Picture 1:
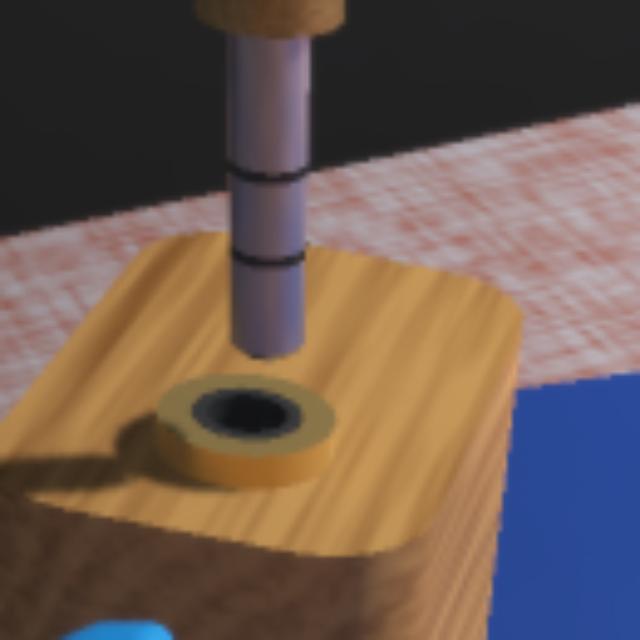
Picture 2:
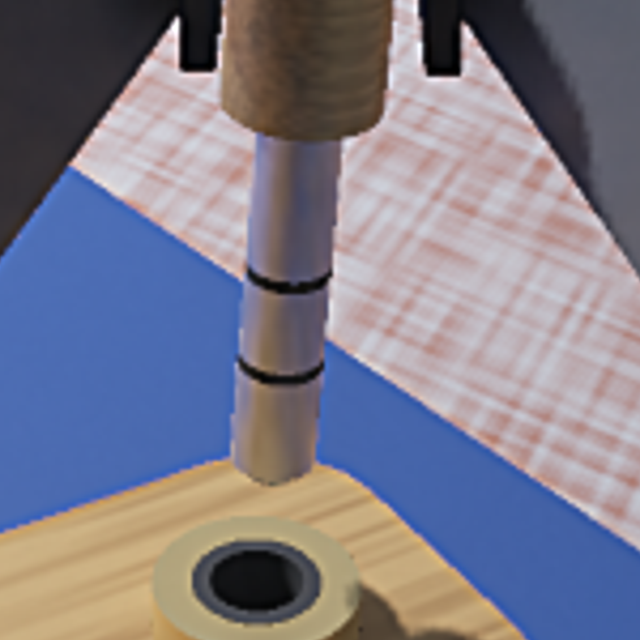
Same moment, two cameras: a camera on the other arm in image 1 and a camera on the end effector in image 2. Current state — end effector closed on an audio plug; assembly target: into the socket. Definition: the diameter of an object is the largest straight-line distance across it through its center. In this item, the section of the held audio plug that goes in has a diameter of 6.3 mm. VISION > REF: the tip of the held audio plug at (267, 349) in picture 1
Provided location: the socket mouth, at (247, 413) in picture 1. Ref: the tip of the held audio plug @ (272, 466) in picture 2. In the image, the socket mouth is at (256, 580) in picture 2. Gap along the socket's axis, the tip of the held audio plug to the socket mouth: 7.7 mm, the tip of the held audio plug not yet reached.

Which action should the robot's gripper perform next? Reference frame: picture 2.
Tilt the audio plug's rear end 2° to the left, pivoting on its leading end. Shift the audio plug 0.8 mm to the left and 2.8 mm nearer to the camera. Then guide it straight in.
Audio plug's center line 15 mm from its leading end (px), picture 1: (268, 186)
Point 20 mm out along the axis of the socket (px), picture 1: (260, 204)
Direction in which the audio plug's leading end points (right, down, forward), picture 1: [-0.11, 0.84, 0.52]
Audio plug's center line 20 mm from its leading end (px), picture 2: (291, 228)
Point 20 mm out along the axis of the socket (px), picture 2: (266, 339)
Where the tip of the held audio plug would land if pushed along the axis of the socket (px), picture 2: (268, 557)
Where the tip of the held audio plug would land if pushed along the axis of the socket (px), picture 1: (261, 428)
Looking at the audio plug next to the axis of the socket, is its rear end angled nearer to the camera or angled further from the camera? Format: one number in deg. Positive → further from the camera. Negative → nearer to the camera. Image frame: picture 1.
0
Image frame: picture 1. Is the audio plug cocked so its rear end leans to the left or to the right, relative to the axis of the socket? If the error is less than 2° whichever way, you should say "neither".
Left
